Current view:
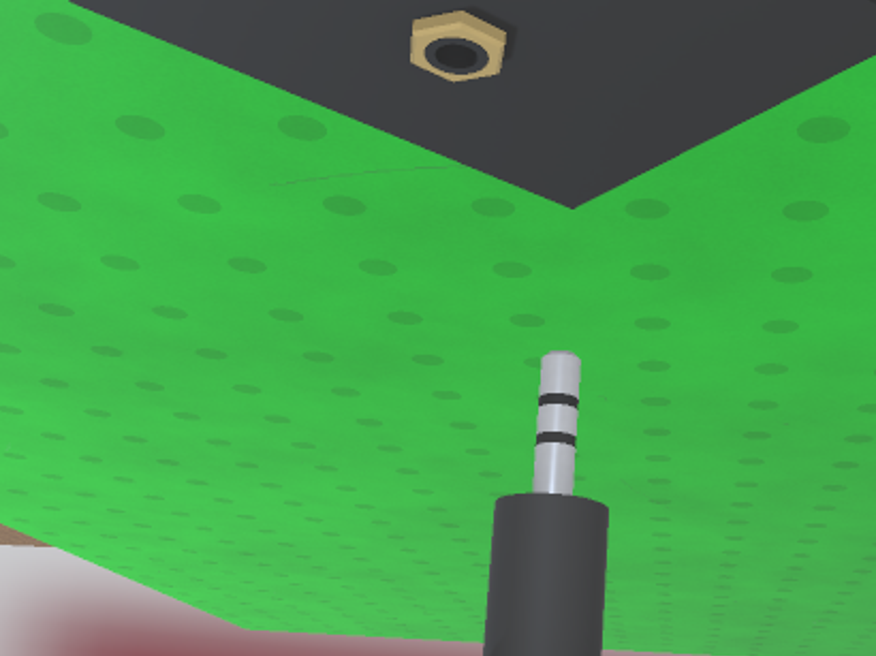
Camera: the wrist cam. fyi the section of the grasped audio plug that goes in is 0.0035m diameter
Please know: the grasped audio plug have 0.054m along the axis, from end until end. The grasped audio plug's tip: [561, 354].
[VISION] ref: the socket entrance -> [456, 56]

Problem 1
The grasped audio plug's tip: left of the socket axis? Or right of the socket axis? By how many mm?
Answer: 12 mm right
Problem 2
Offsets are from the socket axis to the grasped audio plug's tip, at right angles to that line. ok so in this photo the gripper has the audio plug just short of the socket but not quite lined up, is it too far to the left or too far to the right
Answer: too far to the right
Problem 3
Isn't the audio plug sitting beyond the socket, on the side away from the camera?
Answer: No
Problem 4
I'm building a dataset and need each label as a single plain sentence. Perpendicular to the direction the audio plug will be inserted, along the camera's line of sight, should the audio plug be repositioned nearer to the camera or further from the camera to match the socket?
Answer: It should be repositioned further from the camera.
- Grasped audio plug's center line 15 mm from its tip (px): [551, 518]
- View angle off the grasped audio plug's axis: 70 deg
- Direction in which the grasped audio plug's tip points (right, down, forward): [0.07, -0.96, 0.27]
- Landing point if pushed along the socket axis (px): [581, 50]
